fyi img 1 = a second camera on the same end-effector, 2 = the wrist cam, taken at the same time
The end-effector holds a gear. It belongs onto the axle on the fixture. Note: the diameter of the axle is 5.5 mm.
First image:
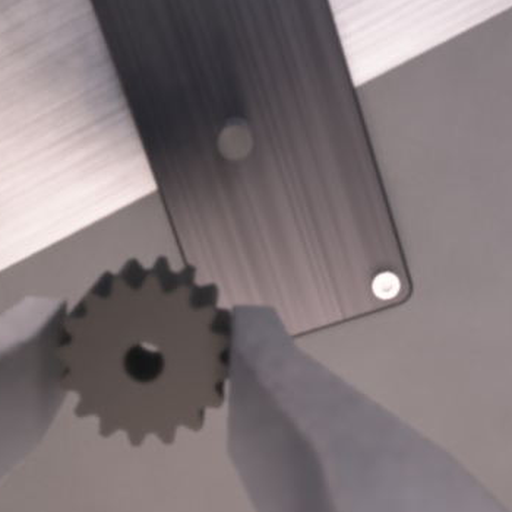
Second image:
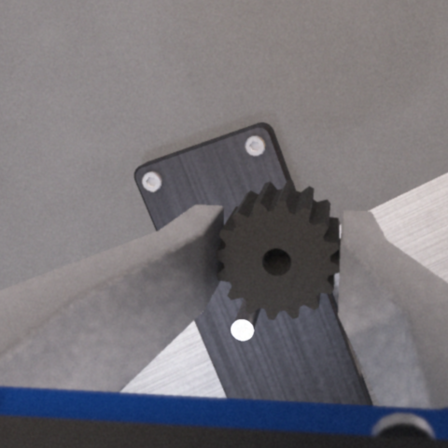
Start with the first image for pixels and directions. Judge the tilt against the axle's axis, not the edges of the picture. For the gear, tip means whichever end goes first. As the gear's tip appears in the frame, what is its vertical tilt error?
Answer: Tip tilted down
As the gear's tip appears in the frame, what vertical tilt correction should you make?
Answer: Tip tilted up
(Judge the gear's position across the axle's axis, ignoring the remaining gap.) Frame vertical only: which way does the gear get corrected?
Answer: Toward the top
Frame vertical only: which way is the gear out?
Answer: Toward the bottom
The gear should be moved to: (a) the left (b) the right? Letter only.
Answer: b
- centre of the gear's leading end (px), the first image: x=154, y=333
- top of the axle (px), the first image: x=235, y=142
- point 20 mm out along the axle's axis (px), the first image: x=234, y=152
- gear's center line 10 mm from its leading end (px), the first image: x=148, y=350
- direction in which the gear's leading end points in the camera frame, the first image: [0.05, -0.22, 0.97]
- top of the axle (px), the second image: x=242, y=330
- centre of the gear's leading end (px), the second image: x=284, y=234
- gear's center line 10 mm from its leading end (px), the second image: x=280, y=250
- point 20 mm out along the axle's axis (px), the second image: x=227, y=369
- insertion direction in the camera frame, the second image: [0.06, -0.25, 0.97]
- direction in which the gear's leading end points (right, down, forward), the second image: [0.06, -0.29, 0.96]
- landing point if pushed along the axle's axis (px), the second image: x=289, y=220
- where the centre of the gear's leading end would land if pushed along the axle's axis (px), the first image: x=161, y=313
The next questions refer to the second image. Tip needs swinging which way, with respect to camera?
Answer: Away from the camera.
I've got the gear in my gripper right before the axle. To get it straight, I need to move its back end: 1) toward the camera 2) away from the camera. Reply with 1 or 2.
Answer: 1
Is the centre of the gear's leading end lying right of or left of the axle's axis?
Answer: right
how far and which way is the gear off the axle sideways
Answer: 2 mm right
